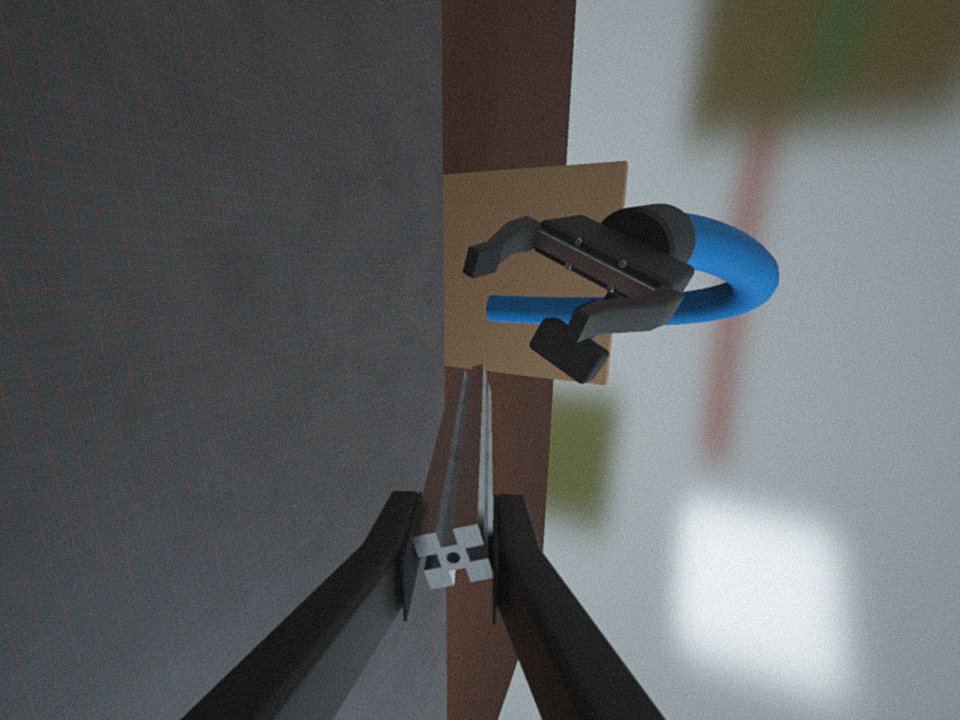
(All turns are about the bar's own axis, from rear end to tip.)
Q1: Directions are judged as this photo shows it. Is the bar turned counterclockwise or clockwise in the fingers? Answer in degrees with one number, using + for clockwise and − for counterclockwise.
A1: -16
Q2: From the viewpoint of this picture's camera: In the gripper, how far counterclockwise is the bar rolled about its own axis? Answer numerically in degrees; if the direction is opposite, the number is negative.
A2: 16
